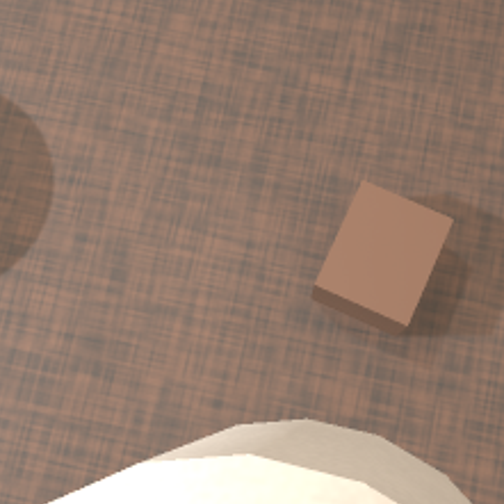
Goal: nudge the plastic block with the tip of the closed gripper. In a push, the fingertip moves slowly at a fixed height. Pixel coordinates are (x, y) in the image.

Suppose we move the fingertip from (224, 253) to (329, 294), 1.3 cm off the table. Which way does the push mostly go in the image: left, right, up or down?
right

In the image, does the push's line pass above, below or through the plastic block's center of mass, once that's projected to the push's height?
Below it

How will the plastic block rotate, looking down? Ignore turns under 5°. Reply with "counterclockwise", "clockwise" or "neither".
counterclockwise
